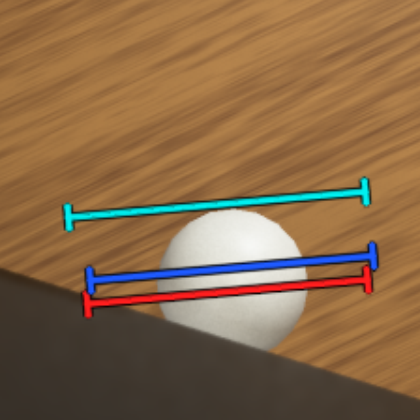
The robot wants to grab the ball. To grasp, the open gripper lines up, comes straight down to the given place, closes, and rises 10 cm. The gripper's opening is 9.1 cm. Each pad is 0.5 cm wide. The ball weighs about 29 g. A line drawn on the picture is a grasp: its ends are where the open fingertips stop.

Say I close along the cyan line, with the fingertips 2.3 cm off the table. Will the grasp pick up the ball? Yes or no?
No
